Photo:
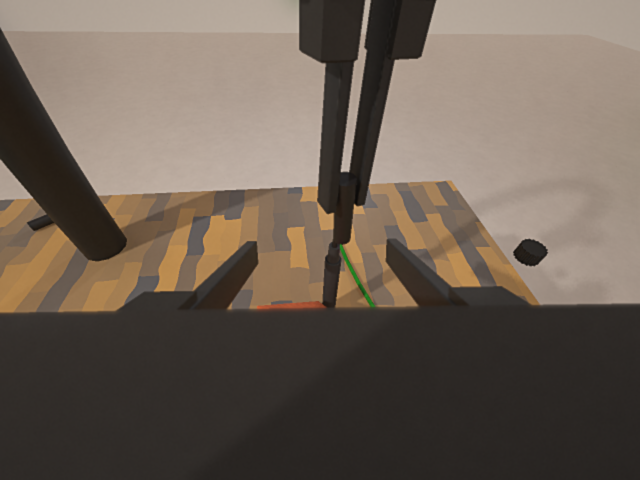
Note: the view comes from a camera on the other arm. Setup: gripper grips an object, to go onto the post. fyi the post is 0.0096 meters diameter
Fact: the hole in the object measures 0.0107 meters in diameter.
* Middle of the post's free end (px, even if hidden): [335, 236]
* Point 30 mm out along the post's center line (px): [338, 204]
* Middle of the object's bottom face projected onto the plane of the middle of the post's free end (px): [341, 238]
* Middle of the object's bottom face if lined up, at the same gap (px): [335, 235]
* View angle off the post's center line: 44°
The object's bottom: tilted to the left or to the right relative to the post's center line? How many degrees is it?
Right, 2°
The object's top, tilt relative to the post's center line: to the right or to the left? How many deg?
Left, 2°
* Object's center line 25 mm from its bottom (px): [343, 214]
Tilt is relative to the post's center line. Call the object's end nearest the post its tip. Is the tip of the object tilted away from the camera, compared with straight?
Yes
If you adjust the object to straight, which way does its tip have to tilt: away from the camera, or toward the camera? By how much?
Toward the camera, 5 degrees
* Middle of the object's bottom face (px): [341, 237]
